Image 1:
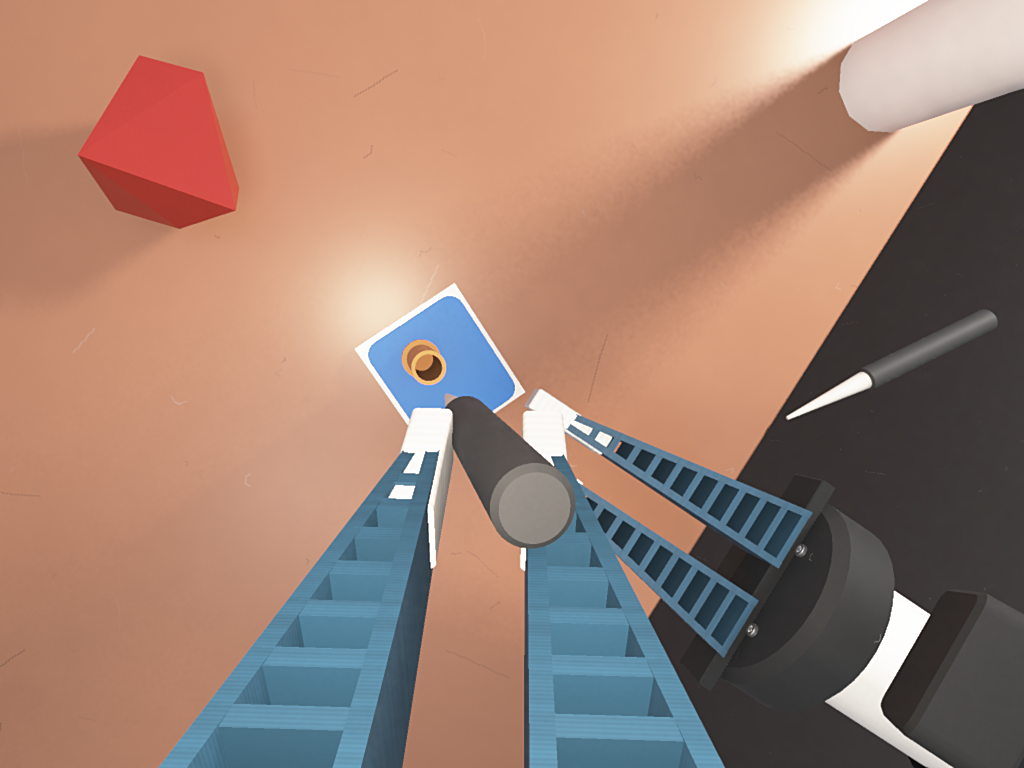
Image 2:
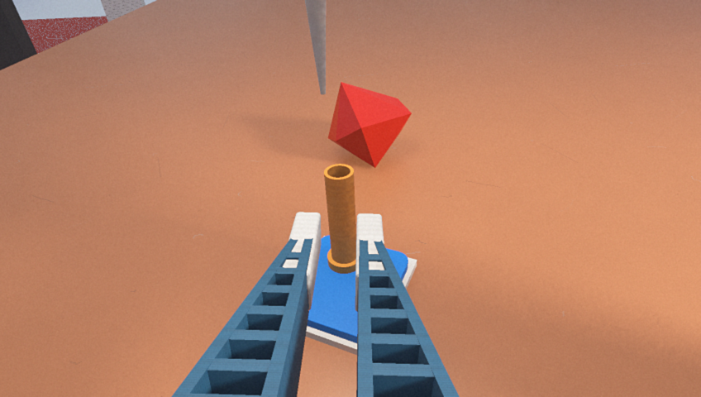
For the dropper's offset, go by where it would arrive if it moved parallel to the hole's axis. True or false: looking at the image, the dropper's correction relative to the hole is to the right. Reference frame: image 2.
True

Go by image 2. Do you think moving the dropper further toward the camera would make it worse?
Yes

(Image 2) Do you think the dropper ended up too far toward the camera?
Yes

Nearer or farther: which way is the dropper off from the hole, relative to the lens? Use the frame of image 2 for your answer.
Nearer
